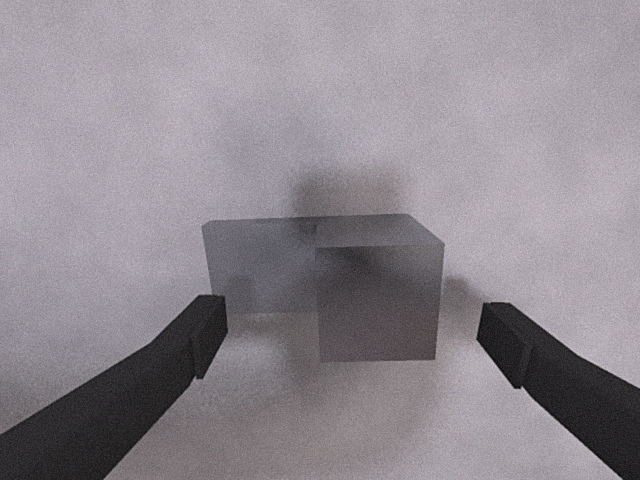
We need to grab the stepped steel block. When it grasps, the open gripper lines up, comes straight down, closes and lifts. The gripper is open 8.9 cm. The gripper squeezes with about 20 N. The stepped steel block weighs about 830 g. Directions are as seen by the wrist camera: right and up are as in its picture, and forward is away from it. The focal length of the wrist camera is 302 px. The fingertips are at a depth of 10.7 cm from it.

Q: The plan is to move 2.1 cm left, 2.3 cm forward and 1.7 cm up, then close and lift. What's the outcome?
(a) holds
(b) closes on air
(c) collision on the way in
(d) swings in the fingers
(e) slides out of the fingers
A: c
